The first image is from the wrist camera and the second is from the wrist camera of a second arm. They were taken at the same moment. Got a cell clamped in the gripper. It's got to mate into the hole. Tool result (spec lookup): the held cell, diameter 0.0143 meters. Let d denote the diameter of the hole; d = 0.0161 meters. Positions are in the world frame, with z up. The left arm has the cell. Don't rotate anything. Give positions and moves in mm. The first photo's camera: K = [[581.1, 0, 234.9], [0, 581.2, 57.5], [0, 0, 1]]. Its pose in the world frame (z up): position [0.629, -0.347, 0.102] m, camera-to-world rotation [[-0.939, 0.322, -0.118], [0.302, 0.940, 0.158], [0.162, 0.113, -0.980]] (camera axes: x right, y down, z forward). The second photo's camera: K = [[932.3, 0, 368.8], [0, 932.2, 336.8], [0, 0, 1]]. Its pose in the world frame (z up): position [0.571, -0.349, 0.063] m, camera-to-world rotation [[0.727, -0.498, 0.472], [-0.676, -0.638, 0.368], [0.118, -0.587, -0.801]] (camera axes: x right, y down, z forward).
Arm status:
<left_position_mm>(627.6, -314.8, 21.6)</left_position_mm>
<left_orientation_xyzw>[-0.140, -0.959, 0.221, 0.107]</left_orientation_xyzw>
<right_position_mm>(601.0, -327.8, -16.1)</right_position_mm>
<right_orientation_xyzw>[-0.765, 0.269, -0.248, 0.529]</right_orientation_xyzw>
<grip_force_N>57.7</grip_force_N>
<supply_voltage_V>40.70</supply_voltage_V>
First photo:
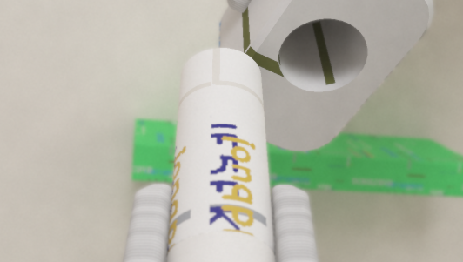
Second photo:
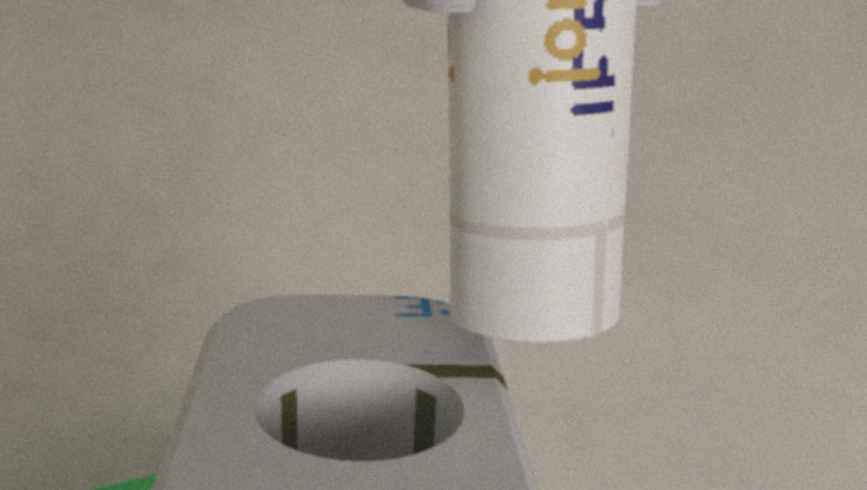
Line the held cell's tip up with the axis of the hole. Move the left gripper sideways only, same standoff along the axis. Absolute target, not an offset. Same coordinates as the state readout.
(609.9, -311.3, 25.4)
